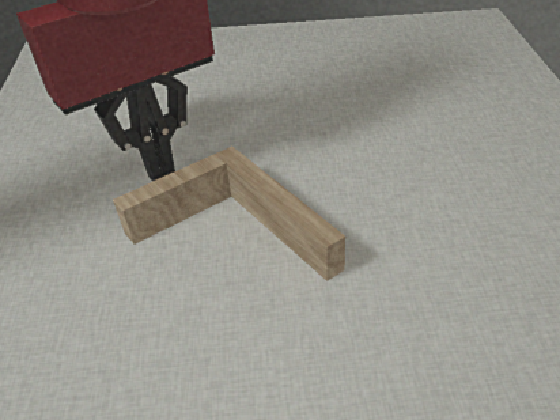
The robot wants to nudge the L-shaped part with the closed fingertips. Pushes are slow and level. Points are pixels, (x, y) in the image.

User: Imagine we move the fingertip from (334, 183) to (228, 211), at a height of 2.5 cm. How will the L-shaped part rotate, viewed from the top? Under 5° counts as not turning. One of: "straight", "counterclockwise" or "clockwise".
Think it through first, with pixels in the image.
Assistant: In the image, it goes mostly left.
The center of mass is at (236, 204). Projected to the push's height, it's at (235, 194).
The push's line passes below the center of mass.
Pushing left, below the center of mass, turns it clockwise.
Answer: clockwise
